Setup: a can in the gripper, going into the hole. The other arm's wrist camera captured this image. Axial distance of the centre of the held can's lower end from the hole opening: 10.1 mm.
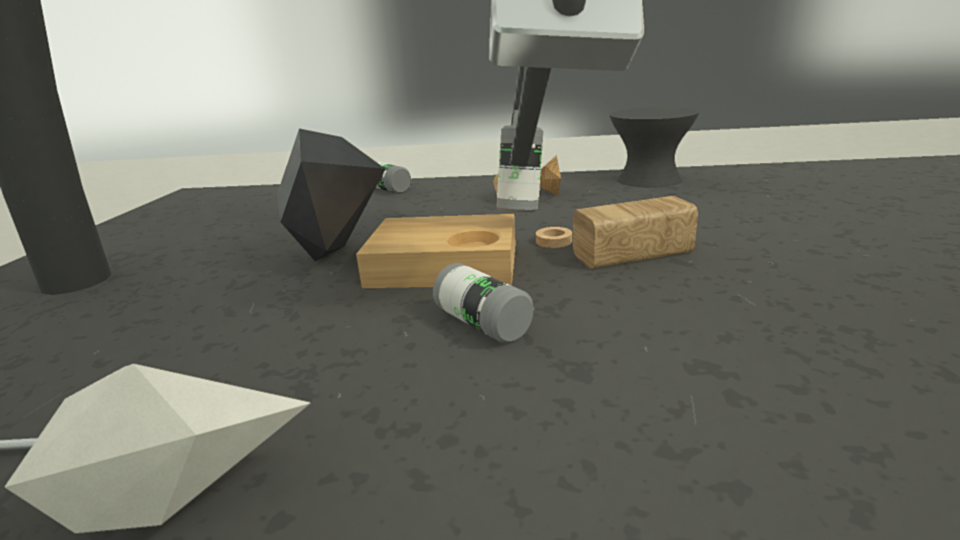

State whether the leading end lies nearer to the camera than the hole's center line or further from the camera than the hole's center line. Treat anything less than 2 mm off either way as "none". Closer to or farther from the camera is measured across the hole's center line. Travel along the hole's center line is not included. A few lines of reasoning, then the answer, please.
Leading end at x=516, y=210, hole at x=473, y=237
Gap along the axis ≈ 10.1 mm
Pushed straight in, it lands at x=517, y=224
Its miss has a component of 9.9 px further from the camera
Scale that way ≈ 0.49 px/mm
Offset = 9.9 / 0.49 = 20.2 mm
Final answer: Further

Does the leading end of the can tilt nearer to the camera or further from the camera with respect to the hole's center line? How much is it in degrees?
12° nearer
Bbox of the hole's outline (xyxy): [447, 228, 499, 246]
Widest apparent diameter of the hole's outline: 52 px
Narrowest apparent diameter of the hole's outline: 17 px
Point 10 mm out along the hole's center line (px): x=472, y=222
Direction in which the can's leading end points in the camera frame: [-0.05, 0.98, 0.20]
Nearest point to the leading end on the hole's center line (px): x=472, y=222
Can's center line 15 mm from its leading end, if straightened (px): x=516, y=188
